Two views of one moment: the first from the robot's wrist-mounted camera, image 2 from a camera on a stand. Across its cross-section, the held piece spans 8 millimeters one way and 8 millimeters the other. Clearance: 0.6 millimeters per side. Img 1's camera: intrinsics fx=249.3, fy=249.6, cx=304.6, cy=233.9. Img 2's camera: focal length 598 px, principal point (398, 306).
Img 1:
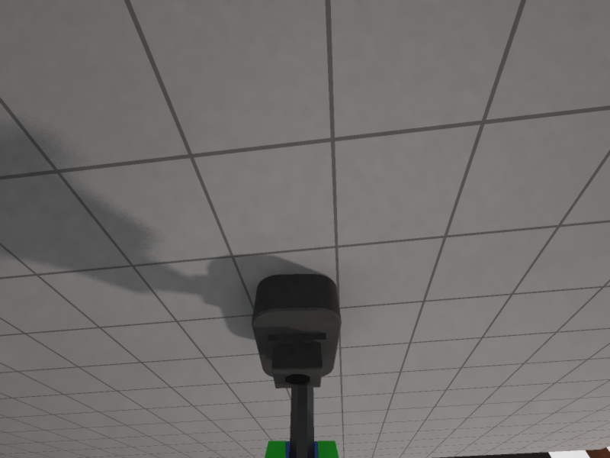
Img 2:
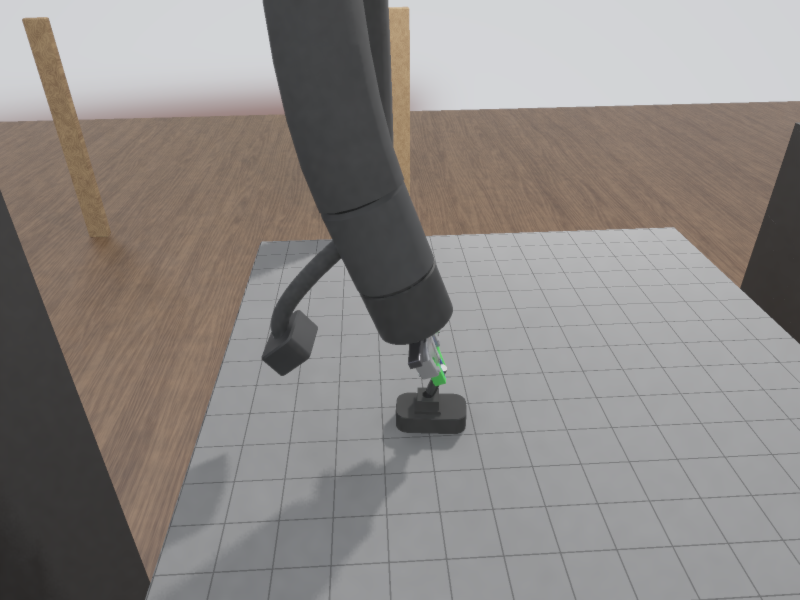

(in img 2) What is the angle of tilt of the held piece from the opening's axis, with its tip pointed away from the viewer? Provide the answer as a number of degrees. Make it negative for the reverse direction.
1
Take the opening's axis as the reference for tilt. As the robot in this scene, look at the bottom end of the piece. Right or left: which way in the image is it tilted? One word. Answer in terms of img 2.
left
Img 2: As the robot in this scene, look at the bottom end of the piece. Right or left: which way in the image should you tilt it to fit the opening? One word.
right
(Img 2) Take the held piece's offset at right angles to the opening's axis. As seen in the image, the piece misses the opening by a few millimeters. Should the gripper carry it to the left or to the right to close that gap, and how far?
To the left, 1.9 mm
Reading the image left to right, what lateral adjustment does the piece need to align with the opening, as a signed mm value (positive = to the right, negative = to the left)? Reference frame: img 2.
-1.9 mm
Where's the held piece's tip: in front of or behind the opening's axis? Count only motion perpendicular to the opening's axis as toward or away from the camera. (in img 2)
Behind
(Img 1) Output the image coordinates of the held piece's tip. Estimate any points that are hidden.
(302, 385)
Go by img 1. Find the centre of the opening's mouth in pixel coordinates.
(297, 379)
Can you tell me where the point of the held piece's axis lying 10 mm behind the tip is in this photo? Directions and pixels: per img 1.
(302, 419)
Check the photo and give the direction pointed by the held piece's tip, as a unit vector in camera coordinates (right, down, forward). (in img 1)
[0.00, -0.85, 0.52]
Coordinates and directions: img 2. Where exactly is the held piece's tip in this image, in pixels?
(430, 391)
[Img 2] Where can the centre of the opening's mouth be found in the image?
(428, 394)
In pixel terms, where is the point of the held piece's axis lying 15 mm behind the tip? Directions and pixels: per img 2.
(436, 378)
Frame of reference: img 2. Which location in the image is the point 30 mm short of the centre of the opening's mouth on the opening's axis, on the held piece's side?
(428, 365)
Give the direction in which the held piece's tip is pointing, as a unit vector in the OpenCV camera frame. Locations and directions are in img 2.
[-0.31, 0.78, 0.54]
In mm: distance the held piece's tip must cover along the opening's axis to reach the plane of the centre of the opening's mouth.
1.5 mm
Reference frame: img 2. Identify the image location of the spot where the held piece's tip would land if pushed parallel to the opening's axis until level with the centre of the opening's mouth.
(430, 393)
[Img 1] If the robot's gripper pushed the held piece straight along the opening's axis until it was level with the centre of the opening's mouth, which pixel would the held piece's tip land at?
(302, 381)
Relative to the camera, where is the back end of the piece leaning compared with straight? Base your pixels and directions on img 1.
Away from the camera
